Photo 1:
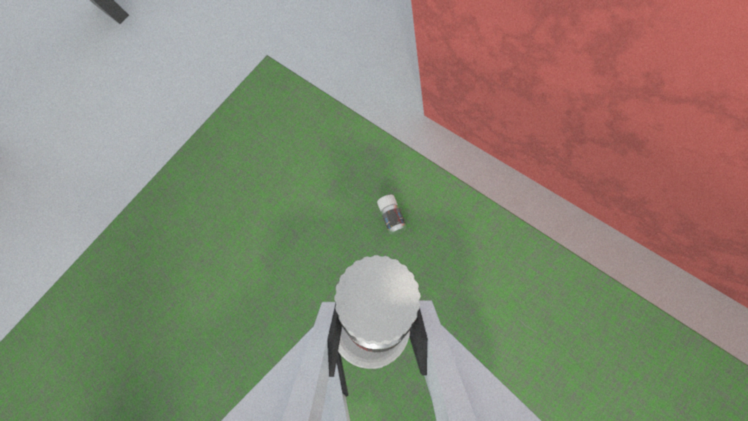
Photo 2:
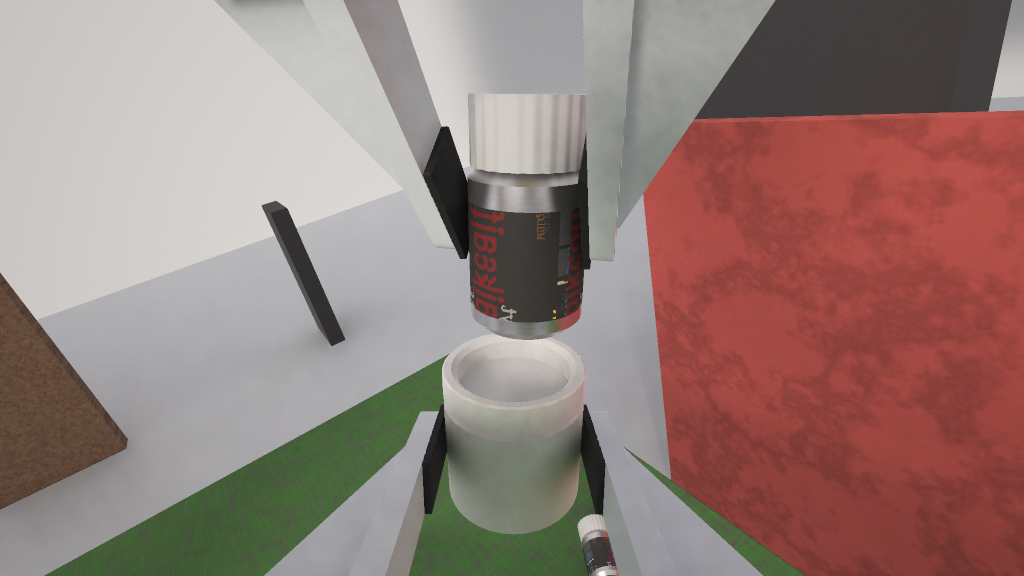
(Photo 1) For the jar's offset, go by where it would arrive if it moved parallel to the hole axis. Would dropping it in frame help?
Yes

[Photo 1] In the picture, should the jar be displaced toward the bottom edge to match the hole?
Yes

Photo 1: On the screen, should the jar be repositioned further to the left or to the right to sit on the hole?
It should be repositioned further to the left.

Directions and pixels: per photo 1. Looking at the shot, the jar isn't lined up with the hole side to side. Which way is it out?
Right
